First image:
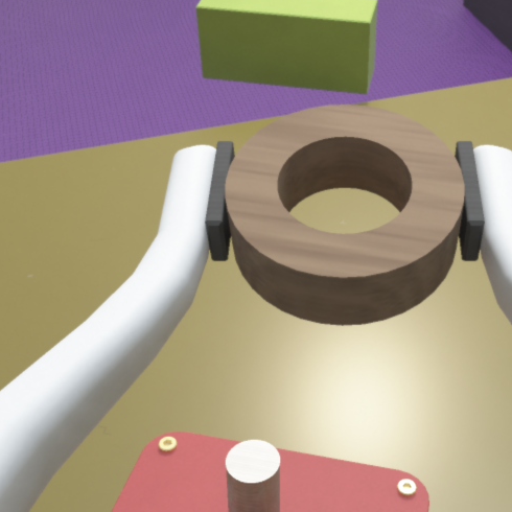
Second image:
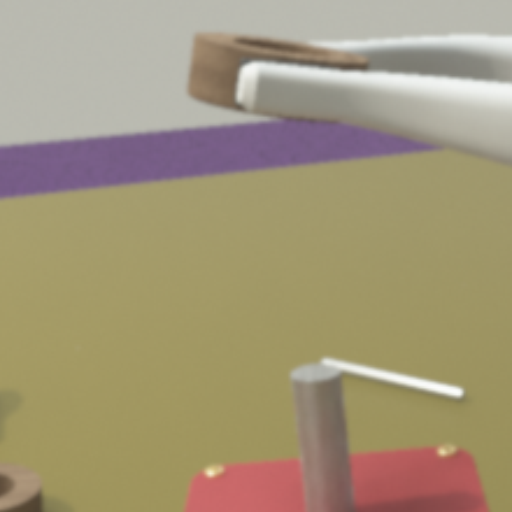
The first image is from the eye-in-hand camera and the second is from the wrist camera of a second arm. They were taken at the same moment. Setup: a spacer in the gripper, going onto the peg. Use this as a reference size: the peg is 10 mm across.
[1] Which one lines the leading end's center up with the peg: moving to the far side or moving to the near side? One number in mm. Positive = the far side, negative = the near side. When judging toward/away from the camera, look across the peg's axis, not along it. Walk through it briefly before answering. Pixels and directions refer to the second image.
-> The second image: leading end at (272, 105), peg at (315, 372)
The first image: leading end at (344, 233), peg at (252, 460)
Let g be the gap along the axis, d the offset away from the second image's camera, and s the offset to the right in the second image
s ≈ -2.6 mm
In the second image it looks 53.2 mm out along the axis: 0.94 g + 0.34 d = 53.2
In the first image it looks 14.9 mm across the axis (right is positive): 0.97 d - 0.26 s = 14.9
Solving: g = 51.3 mm, d = 14.7 mm
Final answer: -14.7
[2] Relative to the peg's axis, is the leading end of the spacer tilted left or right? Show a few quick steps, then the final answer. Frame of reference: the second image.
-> Leading end at (272, 105)
10 mm back along its center line: (280, 53)
If it were straight, that would be at (267, 53)
The difference has a component of 13.6 px right
At about 5.16 px/mm, that's 13.6 / 5.16 = 2.6 mm
Its rear end leans asin(2.6 / 10) = 15° that way, so its leading end points left
Final answer: left
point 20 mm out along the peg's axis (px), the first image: (250, 381)
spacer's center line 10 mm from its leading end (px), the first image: (344, 188)
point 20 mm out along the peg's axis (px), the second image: (305, 275)
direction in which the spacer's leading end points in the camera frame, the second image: [-0.13, 0.94, 0.32]
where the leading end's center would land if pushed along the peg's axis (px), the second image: (300, 350)
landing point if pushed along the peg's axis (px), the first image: (333, 461)
